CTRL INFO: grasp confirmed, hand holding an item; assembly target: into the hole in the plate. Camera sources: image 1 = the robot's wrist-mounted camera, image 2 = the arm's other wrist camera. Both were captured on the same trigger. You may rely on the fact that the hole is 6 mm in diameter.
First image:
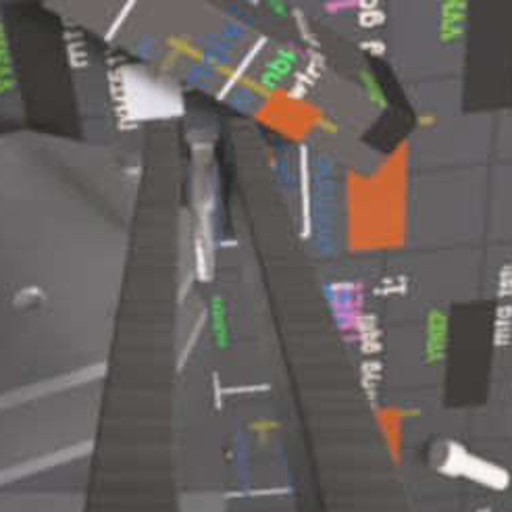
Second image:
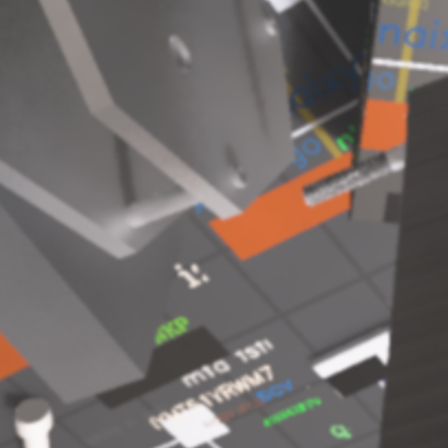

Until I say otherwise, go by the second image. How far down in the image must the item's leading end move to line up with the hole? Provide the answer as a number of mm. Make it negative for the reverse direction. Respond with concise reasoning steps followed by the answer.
Tip at (306, 196), hole at (180, 54)
Gap along the axis ≈ 6.2 mm
Pushed straight in, it lands at (281, 205)
Its miss has a component of 177.4 px down in the image
Scale that way ≈ 4.76 px/mm
Offset = 177.4 / 4.76 = 37.3 mm
Answer: -37.3
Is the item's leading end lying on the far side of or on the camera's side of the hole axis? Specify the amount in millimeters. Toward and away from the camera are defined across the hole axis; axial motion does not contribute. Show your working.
The second image: tip at (306, 196), hole at (180, 54)
The first image: tip at (203, 274), hole at (30, 298)
Let g be the gap along the axis, d the offset away from the second image's camera, and s the offset downward in the second image
s ≈ 37.3 mm
In the second image it looks 12.4 mm out along the axis: 0.92 g + 0.39 d - 0.04 s = 12.4
In the first image it looks 42.5 mm across the axis (right is positive): 0.62 d + 0.79 s = 42.5
Solving: g = 6.2 mm, d = 21.0 mm
Answer: 21.0 mm to the far side
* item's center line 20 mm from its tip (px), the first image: (202, 208)
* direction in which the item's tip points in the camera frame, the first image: [0.05, 0.87, 0.49]
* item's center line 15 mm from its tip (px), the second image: (367, 170)
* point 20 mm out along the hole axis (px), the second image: (269, 16)
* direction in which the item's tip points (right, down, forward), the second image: [-0.89, 0.40, 0.21]
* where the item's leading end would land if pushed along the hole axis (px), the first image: (203, 294)
